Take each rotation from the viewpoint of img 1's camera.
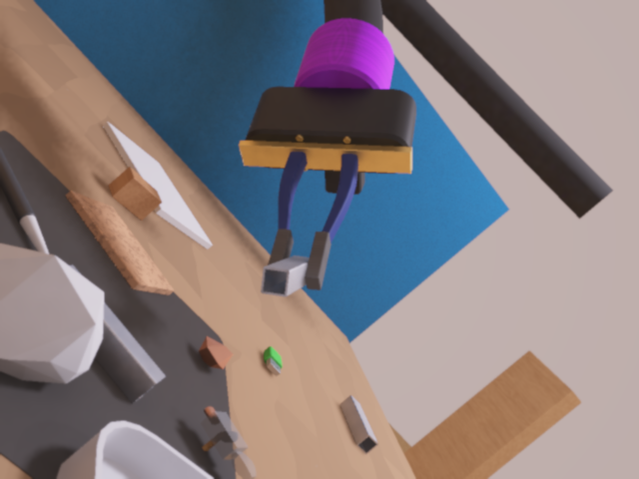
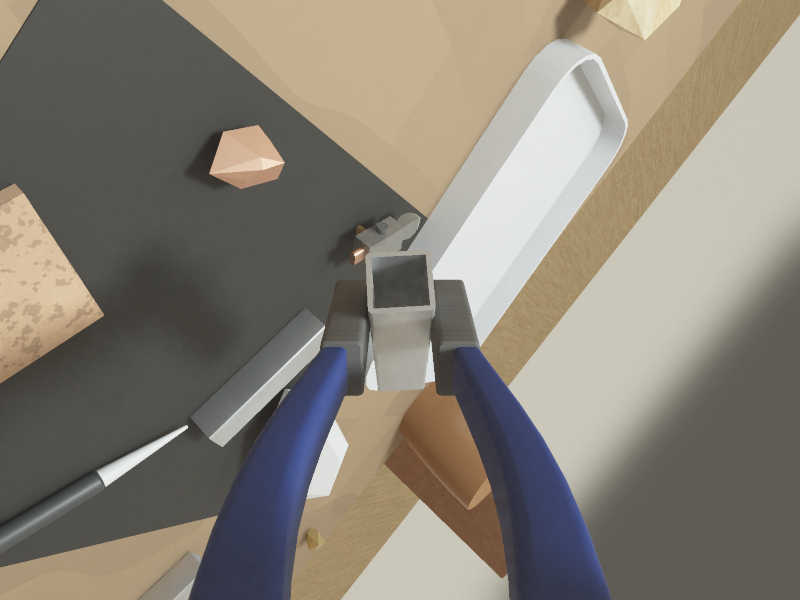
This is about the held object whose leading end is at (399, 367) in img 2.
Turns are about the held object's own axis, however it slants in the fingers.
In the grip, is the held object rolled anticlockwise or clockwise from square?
clockwise
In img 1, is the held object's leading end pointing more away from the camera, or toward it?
toward
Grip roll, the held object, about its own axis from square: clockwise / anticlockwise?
clockwise
